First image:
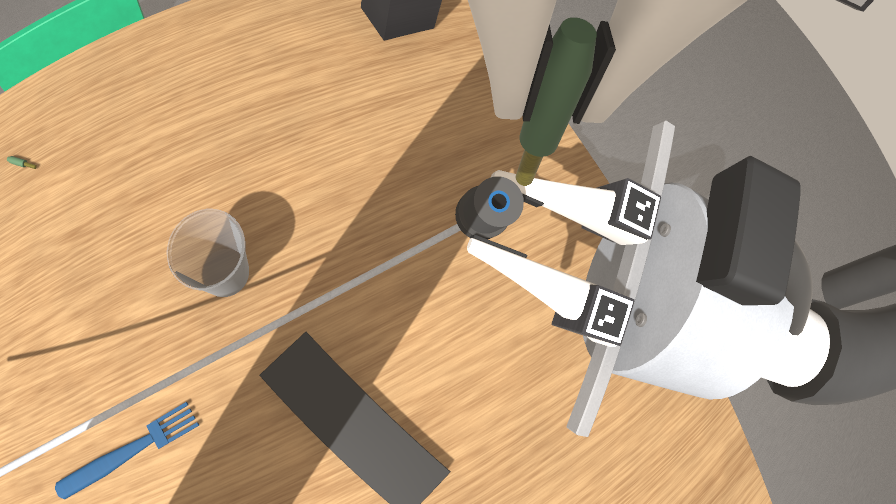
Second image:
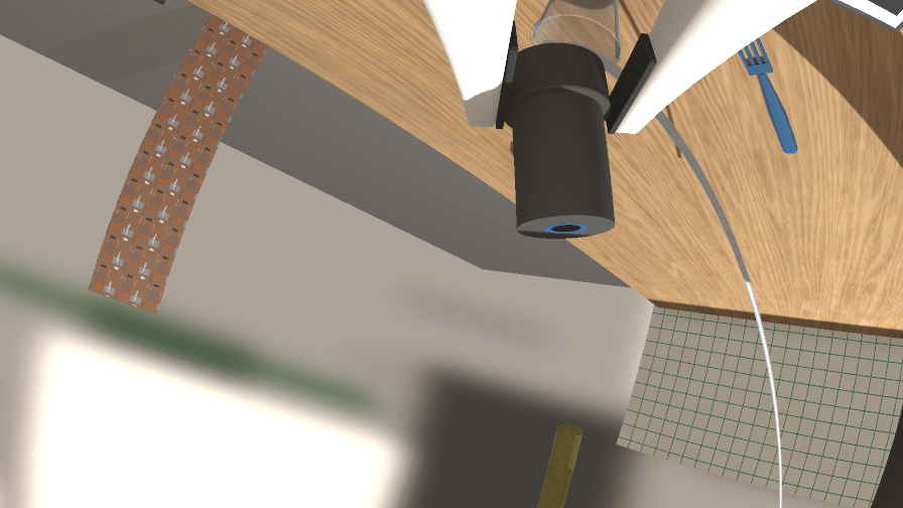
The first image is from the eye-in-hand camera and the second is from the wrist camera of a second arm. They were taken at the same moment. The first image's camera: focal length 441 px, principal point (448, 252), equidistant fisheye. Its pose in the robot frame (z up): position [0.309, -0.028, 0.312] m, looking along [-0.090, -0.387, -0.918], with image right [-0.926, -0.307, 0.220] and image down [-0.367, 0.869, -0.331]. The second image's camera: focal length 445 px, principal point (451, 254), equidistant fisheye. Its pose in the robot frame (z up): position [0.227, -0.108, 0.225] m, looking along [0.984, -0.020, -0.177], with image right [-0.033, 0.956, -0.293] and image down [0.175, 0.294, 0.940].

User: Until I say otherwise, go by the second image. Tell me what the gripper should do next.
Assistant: Swing the held workpiece's back end 11 degrees to the right and 8 degrees toward the viewer, pivoting on its tip. Move the held workpiece 1.5 mm toward the viewer. Then slide it straight in.
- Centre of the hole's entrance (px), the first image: (499, 201)
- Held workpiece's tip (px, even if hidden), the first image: (524, 178)
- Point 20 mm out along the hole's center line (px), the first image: (518, 187)
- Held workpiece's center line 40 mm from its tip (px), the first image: (566, 66)
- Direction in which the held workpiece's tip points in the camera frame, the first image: [0.00, 0.26, 0.97]
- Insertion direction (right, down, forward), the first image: [-0.13, 0.06, 0.99]
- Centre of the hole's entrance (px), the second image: (566, 228)
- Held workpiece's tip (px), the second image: (570, 426)
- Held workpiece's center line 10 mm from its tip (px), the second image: (556, 484)
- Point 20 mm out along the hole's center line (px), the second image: (570, 363)
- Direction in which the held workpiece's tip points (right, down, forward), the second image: [0.15, -0.99, 0.00]
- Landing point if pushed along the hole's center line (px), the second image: (567, 230)
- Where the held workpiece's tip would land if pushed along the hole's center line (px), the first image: (493, 201)
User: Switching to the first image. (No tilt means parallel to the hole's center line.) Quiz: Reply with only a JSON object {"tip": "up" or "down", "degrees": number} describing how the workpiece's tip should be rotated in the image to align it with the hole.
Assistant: {"tip": "up", "degrees": 12}
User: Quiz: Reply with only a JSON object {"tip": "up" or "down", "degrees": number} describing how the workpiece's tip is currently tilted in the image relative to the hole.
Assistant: {"tip": "down", "degrees": 12}
